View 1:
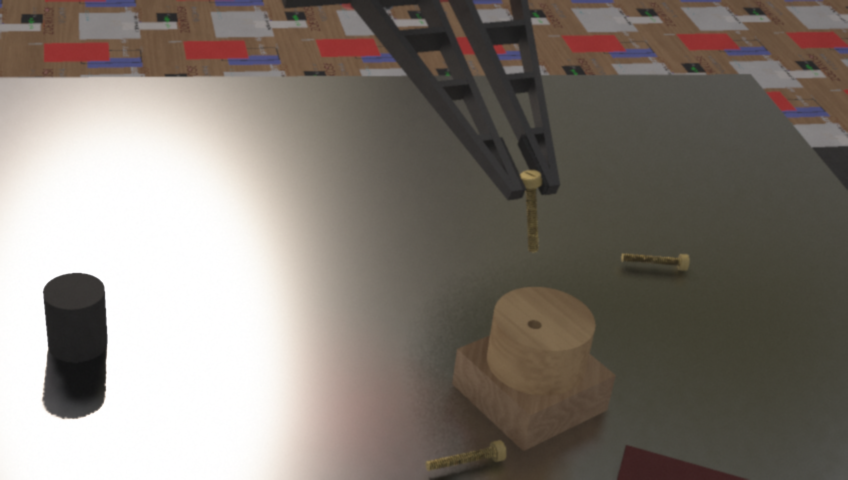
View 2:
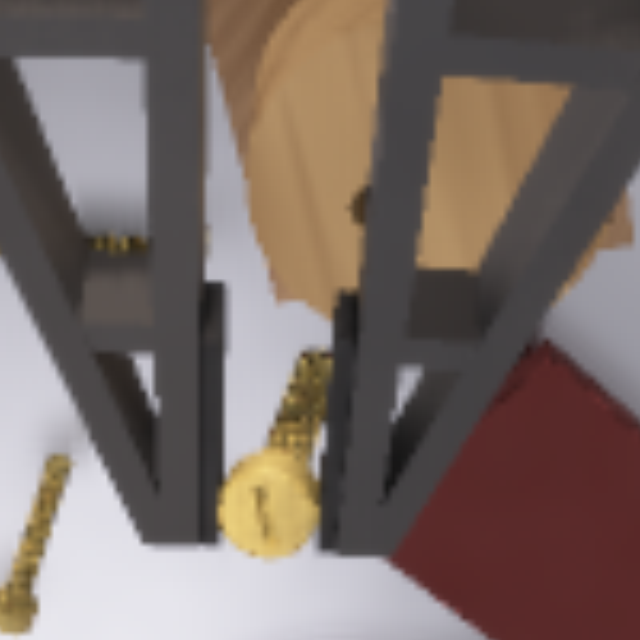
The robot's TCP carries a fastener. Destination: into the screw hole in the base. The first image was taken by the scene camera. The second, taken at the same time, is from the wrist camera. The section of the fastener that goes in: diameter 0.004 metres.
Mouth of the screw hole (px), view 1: [534, 324]
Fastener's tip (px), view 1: [533, 250]
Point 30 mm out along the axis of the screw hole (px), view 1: [546, 262]
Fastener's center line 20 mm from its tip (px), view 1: [531, 202]
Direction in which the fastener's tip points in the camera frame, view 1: [0.08, 0.87, 0.49]
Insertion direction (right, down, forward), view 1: [-0.10, 0.82, 0.57]
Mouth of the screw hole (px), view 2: [376, 208]
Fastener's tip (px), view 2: [317, 366]
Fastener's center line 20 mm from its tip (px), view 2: [286, 456]
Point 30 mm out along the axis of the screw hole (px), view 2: [382, 345]
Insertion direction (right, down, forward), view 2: [0.02, -0.68, 0.73]
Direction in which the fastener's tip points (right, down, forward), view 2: [0.14, -0.56, 0.82]
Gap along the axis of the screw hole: 36.0 mm
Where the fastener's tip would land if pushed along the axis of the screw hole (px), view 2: [320, 197]
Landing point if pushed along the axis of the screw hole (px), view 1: [519, 325]
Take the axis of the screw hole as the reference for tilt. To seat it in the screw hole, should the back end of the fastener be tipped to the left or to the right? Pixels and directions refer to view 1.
right
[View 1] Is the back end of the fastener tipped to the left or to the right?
left
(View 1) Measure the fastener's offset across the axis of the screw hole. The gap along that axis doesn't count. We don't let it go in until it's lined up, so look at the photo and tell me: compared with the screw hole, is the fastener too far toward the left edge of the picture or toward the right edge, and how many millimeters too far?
Toward the left edge, 5.5 mm
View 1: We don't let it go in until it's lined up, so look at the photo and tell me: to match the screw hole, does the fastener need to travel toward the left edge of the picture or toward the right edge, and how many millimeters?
Toward the right edge, 5.5 mm
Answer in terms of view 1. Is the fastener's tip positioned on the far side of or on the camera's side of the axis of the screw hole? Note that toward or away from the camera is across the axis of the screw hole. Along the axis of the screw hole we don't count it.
Camera's side
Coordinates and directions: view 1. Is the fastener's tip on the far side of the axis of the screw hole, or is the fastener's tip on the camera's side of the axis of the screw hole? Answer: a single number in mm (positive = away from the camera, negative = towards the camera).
-2.5
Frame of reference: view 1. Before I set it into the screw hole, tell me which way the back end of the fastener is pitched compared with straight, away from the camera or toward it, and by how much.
Away from the camera by 4°
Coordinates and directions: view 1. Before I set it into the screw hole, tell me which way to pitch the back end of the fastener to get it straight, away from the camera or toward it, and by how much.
Toward the camera by 4°
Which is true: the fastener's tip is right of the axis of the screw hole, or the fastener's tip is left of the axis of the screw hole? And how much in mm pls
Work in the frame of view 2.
5.9 mm left
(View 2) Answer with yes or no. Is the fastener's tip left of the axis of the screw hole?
Yes
